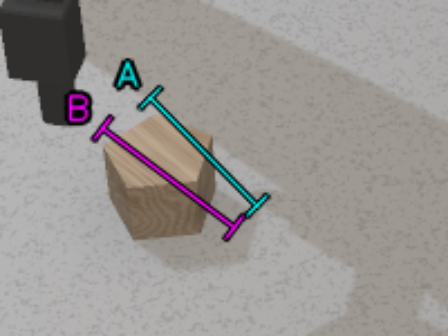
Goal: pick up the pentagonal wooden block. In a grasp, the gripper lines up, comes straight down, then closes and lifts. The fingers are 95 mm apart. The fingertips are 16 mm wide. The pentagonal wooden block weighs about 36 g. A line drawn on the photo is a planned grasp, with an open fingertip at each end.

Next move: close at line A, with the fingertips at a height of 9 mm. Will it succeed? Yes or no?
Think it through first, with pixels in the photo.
Open fingertips: [150, 97] and [257, 205]
Way in: clear.
The fingers overlap it by 25 mm from their tips.
They only catch its edge, so the first finger pushes it aside.
Answer: No
